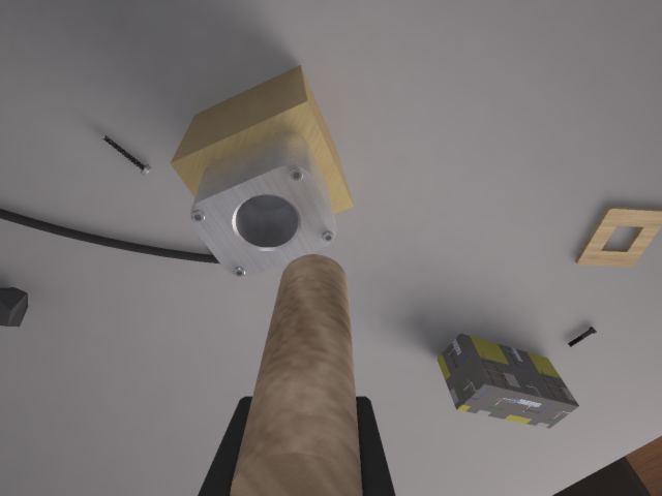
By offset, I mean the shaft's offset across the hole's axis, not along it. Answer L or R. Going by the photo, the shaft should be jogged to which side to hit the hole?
L

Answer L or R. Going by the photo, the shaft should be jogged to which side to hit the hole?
L

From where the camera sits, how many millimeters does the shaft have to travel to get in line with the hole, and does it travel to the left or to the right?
18.7 mm, to the left

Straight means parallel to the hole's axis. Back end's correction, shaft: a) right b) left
a

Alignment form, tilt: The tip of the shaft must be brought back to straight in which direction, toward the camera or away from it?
The tip must be brought back 12° toward the camera.

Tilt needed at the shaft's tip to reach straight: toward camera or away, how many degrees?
Toward, 12°

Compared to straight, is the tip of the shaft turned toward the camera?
No

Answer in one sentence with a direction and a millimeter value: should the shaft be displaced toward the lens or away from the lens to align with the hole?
It should be displaced 11.1 mm toward the lens.

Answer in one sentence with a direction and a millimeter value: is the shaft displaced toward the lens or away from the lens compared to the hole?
It is displaced 11.1 mm away from the lens.

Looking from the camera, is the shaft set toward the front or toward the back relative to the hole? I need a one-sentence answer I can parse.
It is set toward the back.
